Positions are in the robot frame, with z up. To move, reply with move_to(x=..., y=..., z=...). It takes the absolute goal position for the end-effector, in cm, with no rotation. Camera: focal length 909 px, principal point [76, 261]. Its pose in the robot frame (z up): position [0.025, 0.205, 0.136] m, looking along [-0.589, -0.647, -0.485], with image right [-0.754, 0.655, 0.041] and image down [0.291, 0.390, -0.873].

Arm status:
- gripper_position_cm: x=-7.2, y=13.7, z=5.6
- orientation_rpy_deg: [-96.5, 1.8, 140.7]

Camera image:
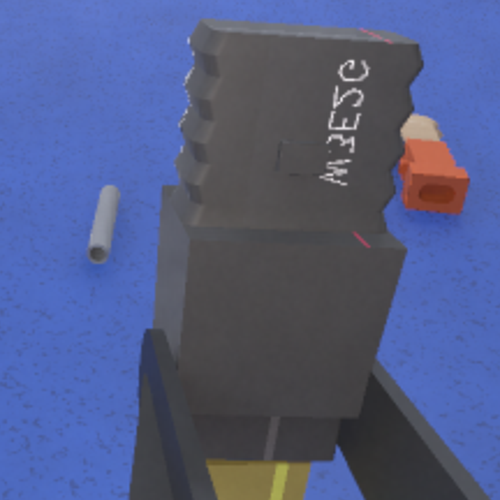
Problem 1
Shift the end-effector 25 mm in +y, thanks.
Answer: move_to(x=-7.2, y=16.2, z=5.6)

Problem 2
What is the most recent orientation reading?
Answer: [-96.5, 1.8, 140.7]
